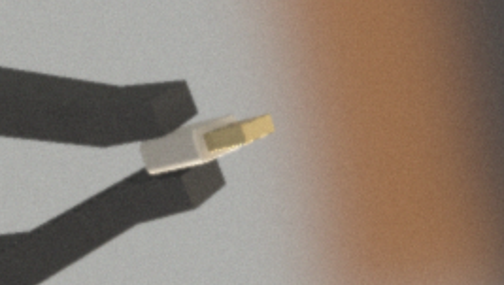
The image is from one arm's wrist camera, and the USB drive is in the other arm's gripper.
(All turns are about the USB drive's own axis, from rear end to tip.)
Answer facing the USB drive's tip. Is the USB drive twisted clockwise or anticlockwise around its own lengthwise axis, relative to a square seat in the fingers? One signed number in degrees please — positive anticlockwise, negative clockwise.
-9
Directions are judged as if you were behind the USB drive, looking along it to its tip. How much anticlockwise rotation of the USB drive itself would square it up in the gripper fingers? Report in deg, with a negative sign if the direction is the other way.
-9
